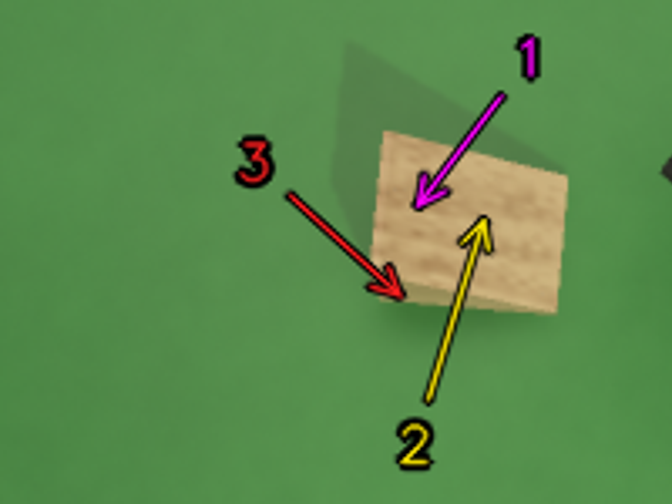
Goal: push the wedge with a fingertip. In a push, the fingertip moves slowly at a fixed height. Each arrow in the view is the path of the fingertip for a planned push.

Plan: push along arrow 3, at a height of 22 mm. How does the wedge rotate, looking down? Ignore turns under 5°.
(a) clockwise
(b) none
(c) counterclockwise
c
